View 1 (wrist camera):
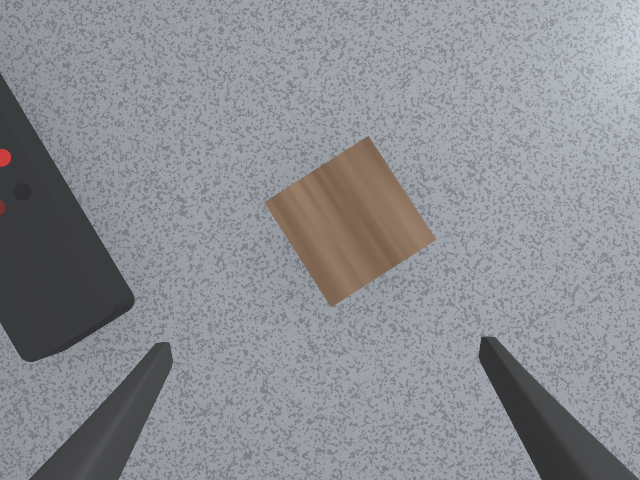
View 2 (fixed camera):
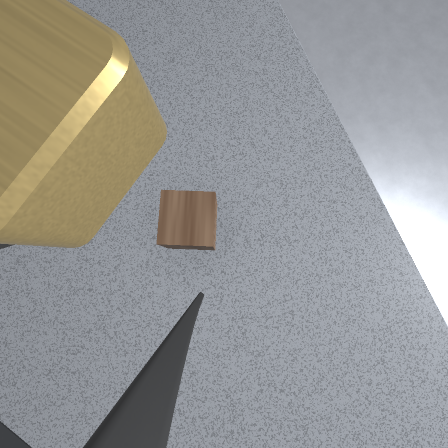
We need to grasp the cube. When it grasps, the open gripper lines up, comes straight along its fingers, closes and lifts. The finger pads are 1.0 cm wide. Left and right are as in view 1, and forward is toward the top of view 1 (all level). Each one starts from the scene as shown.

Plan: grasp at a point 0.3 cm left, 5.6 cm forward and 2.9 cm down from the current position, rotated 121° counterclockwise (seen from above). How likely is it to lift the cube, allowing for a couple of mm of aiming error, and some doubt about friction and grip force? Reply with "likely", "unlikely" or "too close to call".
likely

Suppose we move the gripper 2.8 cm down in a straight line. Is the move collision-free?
Yes

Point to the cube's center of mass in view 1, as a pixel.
(346, 225)

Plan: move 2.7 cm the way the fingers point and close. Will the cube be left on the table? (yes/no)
yes

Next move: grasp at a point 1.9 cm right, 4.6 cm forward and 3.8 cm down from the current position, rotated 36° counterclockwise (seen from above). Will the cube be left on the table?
No

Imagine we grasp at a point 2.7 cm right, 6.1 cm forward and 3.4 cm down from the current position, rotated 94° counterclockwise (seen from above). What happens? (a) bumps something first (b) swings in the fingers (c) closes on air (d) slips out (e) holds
d

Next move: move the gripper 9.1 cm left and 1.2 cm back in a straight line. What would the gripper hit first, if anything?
Nothing

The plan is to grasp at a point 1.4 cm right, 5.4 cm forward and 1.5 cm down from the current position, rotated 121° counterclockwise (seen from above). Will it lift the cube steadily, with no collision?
Yes

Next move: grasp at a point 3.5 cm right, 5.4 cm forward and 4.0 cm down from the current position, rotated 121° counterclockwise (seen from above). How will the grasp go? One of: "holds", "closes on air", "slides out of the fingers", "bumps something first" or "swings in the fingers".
closes on air

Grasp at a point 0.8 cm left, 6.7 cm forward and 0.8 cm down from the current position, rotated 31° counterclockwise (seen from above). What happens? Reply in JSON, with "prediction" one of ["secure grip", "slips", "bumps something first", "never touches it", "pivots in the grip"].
{"prediction": "never touches it"}
